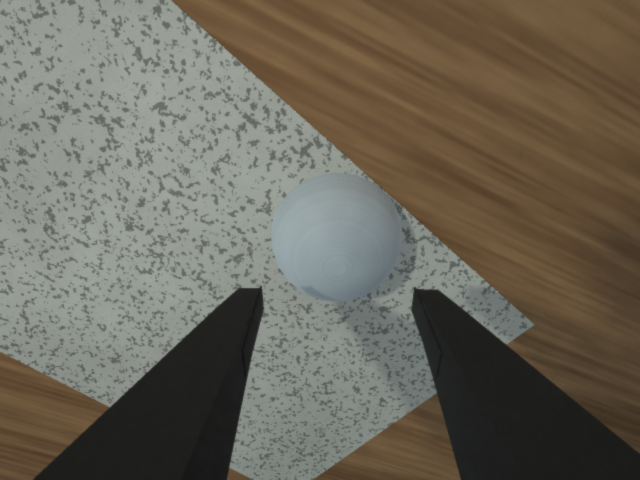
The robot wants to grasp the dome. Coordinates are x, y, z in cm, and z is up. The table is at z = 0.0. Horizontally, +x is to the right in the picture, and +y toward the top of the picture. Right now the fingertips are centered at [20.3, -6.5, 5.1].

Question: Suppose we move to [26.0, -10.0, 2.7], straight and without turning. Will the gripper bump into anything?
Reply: No

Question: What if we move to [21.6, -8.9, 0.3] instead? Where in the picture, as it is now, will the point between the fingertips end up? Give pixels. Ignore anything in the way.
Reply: [359, 284]

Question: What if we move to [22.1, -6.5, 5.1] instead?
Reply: [385, 298]

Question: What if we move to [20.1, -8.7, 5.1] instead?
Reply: [333, 344]
